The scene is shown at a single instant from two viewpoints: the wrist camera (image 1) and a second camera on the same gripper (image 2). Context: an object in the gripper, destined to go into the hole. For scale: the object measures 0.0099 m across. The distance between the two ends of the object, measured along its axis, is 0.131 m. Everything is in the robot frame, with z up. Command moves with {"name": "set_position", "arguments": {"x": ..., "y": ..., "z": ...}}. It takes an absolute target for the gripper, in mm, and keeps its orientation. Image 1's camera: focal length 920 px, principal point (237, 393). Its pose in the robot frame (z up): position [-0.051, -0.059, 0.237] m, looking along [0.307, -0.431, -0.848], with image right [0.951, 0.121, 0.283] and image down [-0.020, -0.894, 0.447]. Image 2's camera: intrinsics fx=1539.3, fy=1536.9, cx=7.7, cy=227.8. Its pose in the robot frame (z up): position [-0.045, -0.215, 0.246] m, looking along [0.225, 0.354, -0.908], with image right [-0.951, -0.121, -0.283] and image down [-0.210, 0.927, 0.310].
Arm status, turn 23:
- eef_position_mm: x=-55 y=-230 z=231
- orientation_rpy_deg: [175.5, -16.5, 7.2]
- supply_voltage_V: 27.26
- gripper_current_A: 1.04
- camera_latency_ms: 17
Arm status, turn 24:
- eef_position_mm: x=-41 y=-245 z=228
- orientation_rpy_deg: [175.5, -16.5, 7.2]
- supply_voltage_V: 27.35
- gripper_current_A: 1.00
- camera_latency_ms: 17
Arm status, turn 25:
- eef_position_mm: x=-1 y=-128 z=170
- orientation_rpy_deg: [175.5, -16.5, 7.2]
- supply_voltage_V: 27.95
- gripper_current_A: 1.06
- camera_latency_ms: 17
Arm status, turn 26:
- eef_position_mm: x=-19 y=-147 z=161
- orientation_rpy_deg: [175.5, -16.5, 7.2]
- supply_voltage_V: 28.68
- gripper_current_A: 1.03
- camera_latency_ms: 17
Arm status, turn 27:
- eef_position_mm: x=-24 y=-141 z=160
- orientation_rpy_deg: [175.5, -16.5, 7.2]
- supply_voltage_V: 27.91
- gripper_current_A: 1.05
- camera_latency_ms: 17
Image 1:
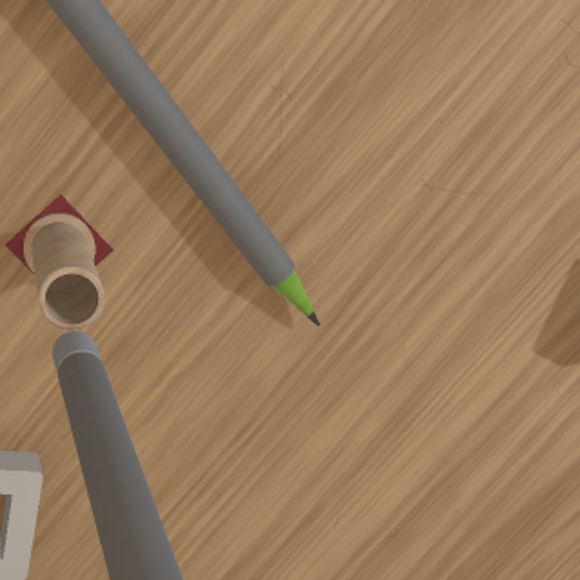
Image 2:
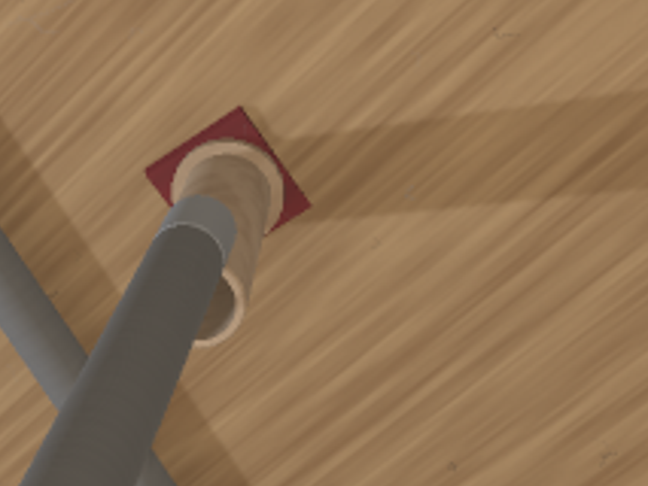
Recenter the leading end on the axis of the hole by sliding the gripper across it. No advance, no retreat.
{"name": "set_position", "arguments": {"x": -25, "y": -129, "z": 159}}
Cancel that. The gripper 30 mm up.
{"name": "set_position", "arguments": {"x": -24, "y": -141, "z": 190}}
